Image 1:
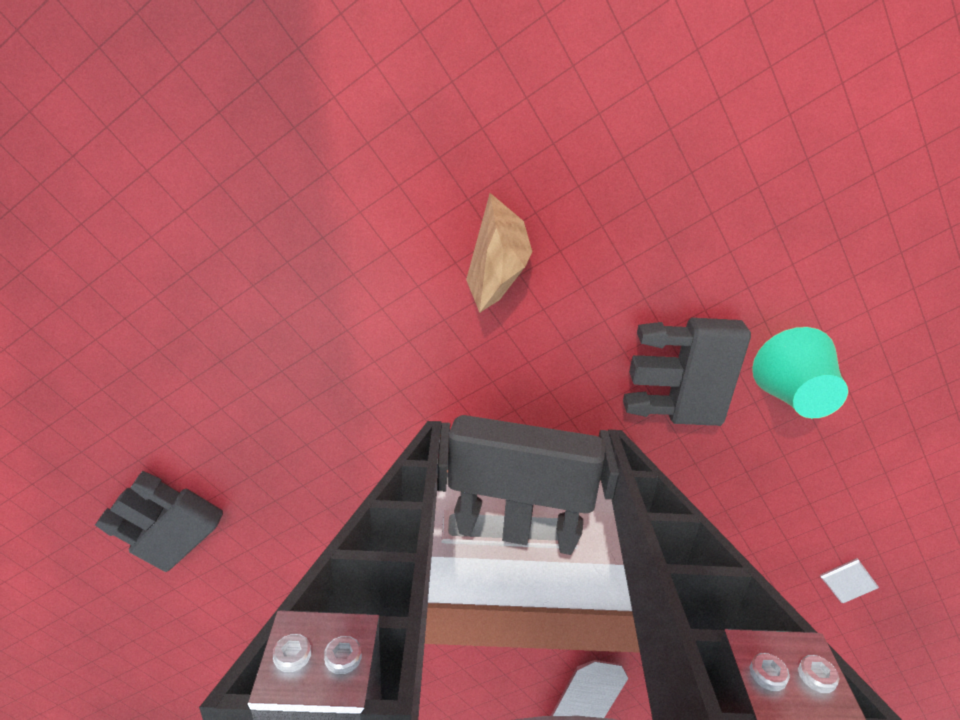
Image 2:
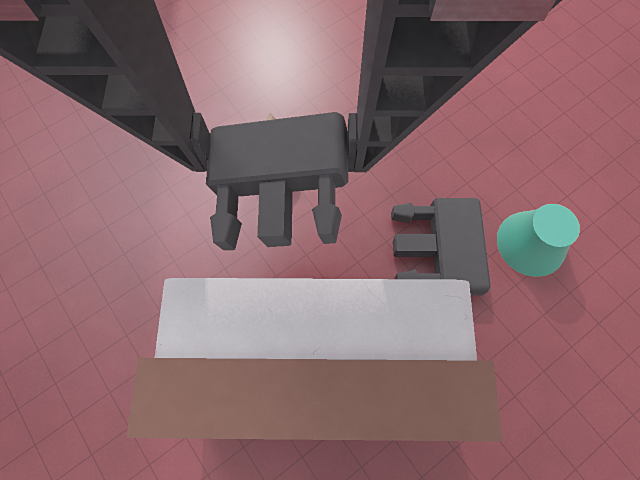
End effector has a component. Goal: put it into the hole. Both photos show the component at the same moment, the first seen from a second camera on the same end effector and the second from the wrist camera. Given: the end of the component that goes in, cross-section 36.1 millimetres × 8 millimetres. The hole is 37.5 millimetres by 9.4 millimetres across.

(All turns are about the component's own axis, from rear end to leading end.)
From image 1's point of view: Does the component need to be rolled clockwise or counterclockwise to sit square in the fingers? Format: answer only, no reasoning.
counterclockwise
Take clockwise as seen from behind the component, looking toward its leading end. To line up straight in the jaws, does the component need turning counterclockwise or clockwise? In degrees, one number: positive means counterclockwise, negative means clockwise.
11
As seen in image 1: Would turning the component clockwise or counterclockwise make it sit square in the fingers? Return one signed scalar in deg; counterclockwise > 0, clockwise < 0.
11
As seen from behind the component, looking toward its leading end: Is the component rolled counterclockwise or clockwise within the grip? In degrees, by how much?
clockwise, 11 degrees
